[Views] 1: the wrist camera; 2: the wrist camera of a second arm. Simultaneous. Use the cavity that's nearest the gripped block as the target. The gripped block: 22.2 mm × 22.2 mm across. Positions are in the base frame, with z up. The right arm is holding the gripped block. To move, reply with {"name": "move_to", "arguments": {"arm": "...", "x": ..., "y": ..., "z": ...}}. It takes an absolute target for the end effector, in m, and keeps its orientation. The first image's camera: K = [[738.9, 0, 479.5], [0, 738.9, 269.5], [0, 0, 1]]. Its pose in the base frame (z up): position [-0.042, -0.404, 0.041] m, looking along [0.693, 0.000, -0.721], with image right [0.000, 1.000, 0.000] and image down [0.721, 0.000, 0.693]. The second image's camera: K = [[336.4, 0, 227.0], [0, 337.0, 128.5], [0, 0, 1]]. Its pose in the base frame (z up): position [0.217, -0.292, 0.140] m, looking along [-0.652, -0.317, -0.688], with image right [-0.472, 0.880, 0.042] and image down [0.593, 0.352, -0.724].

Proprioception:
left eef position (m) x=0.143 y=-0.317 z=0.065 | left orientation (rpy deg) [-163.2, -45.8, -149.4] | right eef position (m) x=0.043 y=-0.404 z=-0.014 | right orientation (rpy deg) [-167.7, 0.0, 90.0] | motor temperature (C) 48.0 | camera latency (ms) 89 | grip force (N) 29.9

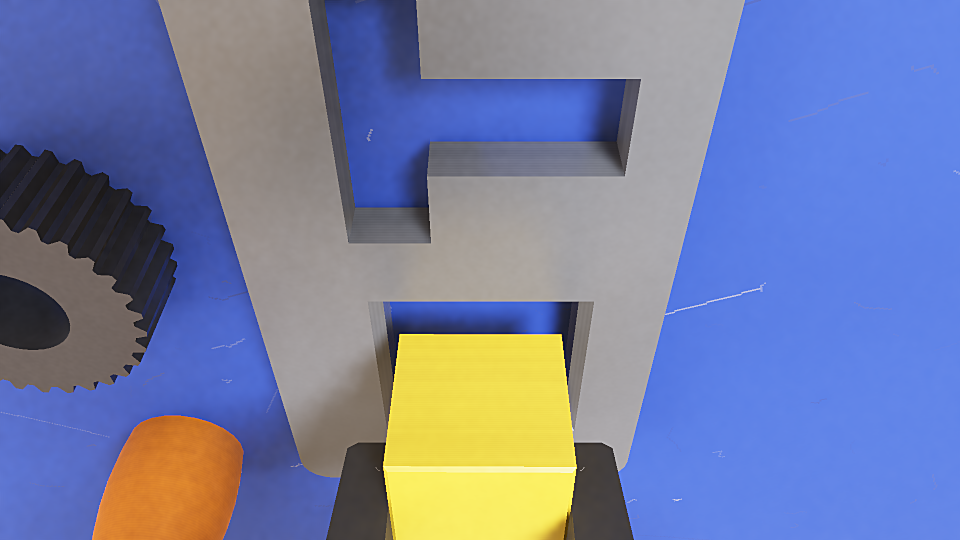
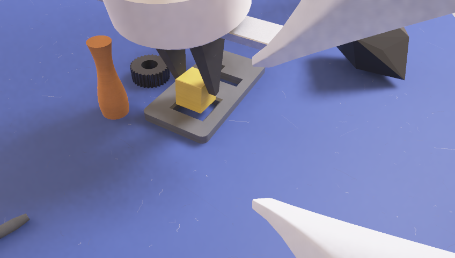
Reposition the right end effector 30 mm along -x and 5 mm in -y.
{"name": "move_to", "arguments": {"arm": "right", "x": 0.013, "y": -0.409, "z": -0.014}}

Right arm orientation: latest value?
[-167.7, 0.0, 90.0]
